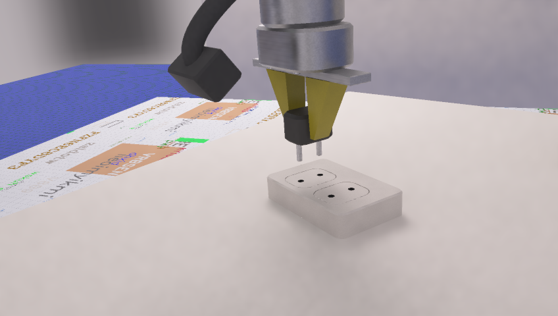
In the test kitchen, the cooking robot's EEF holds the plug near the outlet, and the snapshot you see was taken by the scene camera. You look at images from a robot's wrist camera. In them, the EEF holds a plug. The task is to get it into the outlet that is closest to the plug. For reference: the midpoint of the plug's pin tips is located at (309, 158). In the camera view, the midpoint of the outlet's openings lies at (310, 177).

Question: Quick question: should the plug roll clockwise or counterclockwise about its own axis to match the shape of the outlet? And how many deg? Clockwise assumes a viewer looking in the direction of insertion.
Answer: 0 deg
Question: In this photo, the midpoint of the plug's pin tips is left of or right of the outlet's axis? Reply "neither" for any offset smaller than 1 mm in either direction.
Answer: neither
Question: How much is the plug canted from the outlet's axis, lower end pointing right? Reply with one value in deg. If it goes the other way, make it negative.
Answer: 0
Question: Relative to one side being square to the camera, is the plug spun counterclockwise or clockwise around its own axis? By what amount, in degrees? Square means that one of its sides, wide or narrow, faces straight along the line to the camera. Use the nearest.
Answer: Counterclockwise, 36 deg
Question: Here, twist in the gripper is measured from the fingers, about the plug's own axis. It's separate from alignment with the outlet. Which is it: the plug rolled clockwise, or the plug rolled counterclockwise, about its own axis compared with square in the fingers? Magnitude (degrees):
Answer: 0 deg
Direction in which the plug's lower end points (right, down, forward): [0.06, 0.93, 0.35]
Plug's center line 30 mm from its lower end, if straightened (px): (307, 120)
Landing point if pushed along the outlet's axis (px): (310, 177)
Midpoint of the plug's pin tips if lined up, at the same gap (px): (309, 158)
